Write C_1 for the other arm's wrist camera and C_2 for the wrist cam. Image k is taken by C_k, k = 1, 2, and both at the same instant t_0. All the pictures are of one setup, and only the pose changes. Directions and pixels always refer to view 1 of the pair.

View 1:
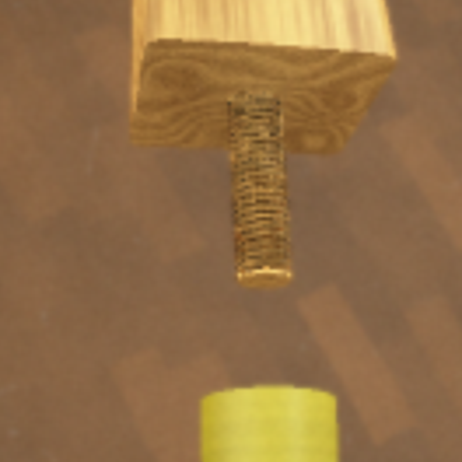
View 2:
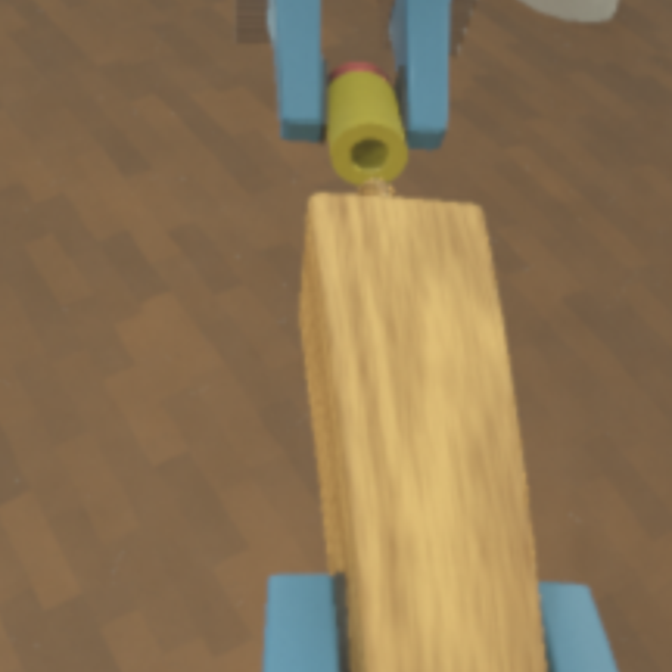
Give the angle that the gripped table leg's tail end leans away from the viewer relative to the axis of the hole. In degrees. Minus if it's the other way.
0.0

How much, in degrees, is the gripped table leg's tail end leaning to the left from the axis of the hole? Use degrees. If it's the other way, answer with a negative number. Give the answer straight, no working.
0.0

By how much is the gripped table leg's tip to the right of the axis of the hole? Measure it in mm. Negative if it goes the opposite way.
0.0

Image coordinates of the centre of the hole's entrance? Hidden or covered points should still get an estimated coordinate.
[268, 400]

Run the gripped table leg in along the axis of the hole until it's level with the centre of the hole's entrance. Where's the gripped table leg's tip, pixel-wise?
[268, 400]

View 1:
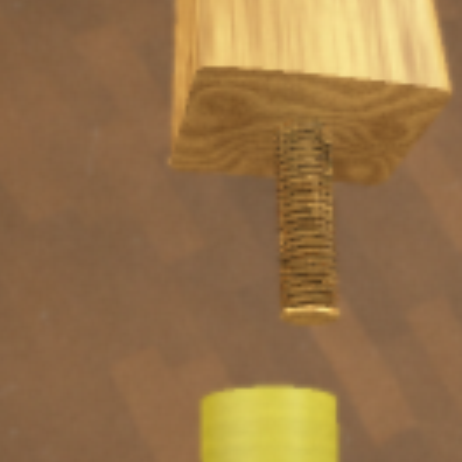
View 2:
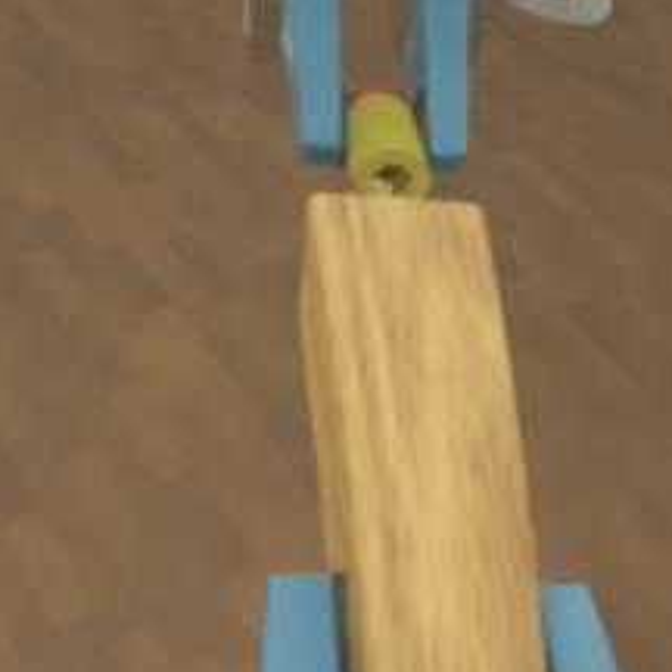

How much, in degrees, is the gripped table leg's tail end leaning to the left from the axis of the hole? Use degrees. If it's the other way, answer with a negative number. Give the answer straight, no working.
-1.1

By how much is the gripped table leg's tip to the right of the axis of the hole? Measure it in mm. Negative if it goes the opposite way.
4.4

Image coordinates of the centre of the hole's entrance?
[268, 400]

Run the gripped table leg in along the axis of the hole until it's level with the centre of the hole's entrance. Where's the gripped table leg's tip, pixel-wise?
[313, 397]
